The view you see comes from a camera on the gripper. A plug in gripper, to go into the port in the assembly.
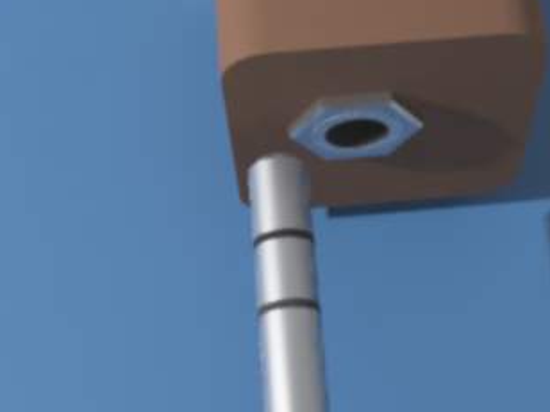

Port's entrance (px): (356, 133)
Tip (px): (277, 162)
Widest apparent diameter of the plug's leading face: 41 px
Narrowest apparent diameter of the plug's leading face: 18 px
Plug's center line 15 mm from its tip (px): (288, 295)
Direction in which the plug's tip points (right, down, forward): [-0.10, -0.87, 0.49]
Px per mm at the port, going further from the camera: 4.1
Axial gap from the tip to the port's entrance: 3 mm
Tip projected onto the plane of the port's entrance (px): (275, 138)
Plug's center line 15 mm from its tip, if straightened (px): (288, 295)
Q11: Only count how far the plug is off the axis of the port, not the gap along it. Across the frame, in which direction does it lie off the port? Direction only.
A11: left
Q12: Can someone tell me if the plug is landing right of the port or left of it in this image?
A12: It's landing left of it.
